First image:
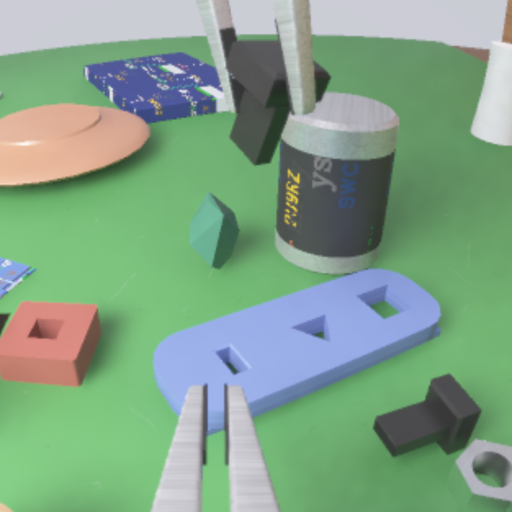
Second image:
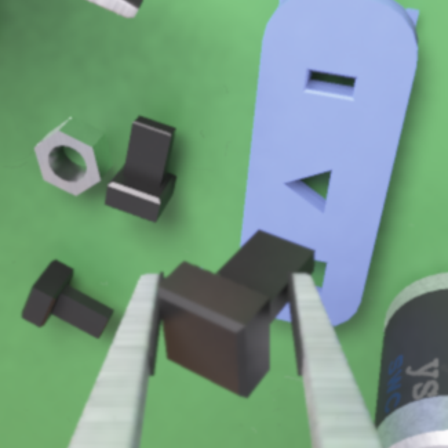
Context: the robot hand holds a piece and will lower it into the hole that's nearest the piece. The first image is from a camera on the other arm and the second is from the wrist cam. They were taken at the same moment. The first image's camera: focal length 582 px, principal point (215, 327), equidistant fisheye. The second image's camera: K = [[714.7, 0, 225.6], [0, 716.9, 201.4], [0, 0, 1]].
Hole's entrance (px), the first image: (232, 358)
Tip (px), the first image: (249, 151)
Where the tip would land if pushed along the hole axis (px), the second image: (332, 103)
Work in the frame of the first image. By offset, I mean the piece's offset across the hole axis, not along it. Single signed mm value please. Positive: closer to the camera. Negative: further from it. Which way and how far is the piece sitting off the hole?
-4
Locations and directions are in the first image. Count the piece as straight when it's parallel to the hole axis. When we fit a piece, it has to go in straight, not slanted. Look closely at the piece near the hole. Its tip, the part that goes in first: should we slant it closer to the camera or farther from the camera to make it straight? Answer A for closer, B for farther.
A
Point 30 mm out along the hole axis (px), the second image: (312, 137)
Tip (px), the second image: (287, 248)
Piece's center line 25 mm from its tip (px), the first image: (279, 65)
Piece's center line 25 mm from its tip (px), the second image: (209, 335)
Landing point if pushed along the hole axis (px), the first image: (243, 351)
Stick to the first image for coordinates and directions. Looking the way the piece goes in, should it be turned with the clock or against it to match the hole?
With it
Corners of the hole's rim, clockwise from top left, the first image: (215, 350), (230, 344), (249, 367), (234, 373)
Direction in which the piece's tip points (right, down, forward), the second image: [0.56, -0.51, 0.66]
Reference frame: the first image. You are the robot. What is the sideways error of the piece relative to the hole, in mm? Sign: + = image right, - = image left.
+3 mm
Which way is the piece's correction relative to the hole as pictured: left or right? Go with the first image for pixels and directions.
Left
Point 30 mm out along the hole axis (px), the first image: (233, 276)
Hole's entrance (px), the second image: (330, 84)
